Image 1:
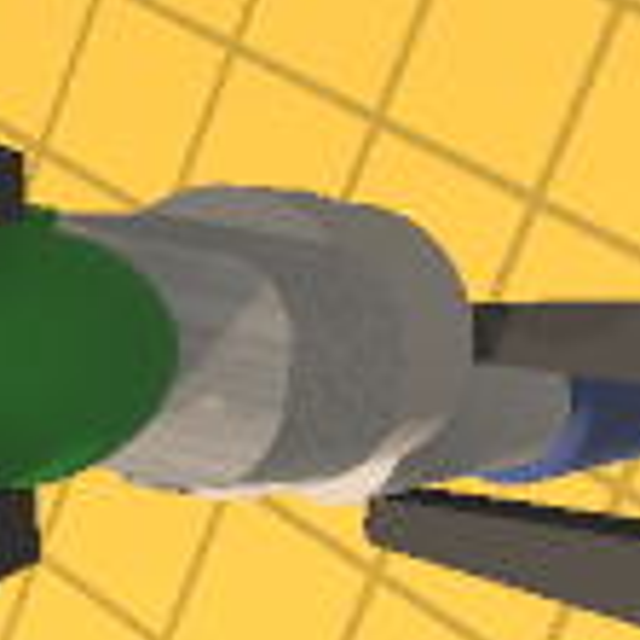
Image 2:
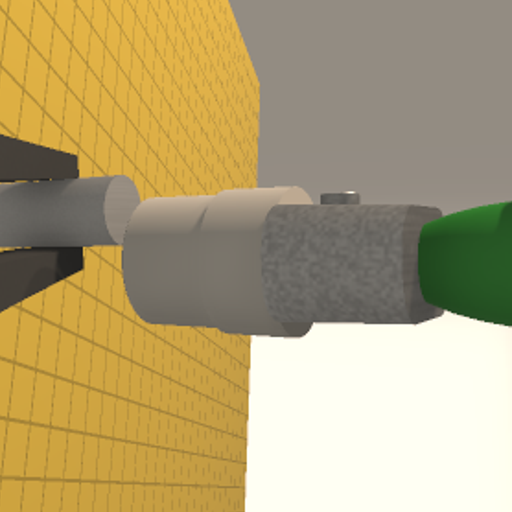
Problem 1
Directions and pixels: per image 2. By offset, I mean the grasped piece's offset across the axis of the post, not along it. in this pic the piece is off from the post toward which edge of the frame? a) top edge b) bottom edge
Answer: b
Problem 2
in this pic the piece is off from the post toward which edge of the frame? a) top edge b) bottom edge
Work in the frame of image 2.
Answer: b
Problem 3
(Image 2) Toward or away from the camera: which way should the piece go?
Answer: Away from the camera
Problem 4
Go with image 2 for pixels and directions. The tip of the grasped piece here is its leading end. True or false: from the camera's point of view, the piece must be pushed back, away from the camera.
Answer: True
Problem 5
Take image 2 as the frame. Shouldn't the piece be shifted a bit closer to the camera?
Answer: No
